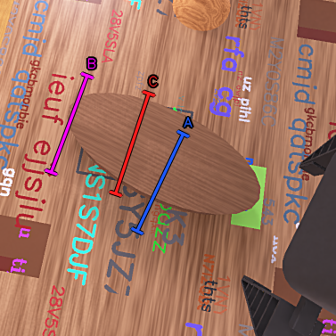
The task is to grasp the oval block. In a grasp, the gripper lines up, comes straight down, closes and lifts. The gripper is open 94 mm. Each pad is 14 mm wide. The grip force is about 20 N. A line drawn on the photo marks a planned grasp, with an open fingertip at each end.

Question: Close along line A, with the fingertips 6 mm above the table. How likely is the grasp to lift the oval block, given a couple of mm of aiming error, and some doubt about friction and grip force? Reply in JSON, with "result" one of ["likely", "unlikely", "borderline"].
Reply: {"result": "unlikely"}
